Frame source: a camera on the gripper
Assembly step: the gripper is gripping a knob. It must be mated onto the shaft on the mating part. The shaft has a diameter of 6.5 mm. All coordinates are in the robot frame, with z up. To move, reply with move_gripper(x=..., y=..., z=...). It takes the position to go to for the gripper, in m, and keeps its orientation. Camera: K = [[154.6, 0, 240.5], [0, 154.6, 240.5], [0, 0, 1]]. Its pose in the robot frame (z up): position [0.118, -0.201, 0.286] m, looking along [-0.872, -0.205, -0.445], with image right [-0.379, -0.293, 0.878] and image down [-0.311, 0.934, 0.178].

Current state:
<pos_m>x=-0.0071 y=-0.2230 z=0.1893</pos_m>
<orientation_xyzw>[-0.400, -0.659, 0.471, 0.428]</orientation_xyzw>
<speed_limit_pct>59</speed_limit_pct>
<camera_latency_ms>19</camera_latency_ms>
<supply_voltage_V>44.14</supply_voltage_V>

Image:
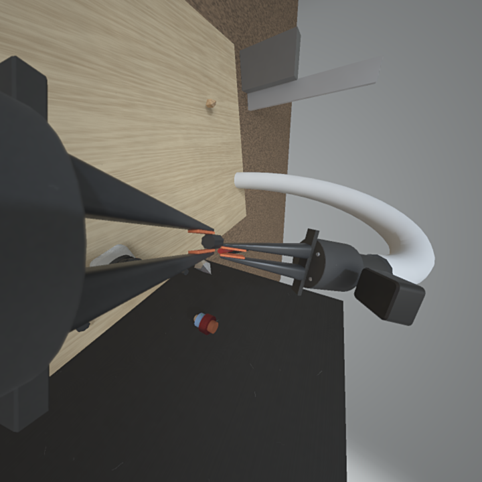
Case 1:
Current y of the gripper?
-0.2230
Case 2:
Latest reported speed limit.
59%
